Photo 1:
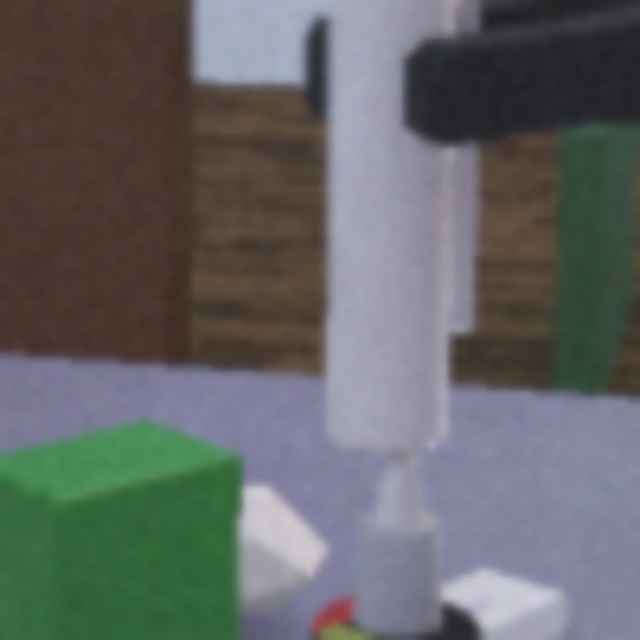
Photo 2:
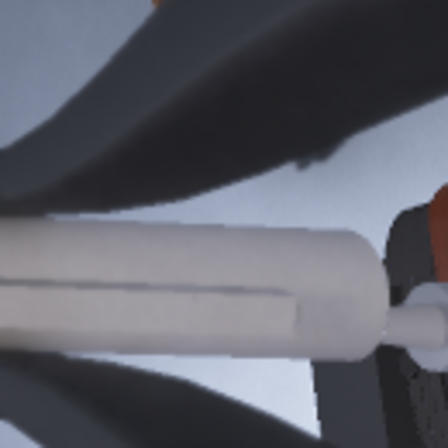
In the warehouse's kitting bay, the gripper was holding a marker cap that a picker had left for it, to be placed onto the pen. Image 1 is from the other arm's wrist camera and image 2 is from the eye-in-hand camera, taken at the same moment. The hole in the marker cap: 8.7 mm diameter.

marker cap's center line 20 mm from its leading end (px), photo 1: (390, 217)
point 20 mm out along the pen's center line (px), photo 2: (131, 318)
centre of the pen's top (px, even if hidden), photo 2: (359, 324)
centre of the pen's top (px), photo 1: (400, 453)
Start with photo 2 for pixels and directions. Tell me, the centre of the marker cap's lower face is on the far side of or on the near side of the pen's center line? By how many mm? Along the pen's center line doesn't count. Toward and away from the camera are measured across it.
0.4 mm to the near side
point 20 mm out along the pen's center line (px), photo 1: (405, 233)
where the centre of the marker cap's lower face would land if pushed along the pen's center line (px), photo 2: (361, 295)
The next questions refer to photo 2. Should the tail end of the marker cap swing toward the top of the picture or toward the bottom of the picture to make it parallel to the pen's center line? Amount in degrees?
0°
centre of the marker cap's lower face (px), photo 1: (386, 435)
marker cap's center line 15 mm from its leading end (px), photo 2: (179, 289)
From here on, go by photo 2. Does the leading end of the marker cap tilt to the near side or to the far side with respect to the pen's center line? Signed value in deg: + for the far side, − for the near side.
0
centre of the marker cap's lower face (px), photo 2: (350, 295)
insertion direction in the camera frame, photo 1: [0.01, 0.97, 0.24]
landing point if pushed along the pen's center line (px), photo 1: (386, 445)
